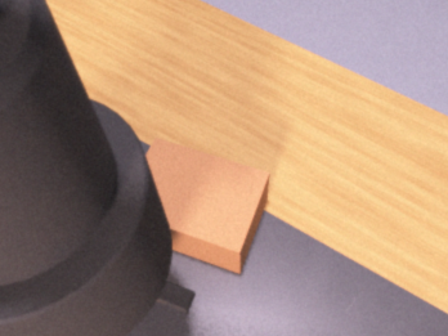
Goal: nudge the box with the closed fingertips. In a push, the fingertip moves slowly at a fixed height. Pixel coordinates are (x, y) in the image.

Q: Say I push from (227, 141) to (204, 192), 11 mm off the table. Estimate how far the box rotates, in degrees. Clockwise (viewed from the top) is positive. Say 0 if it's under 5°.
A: 0
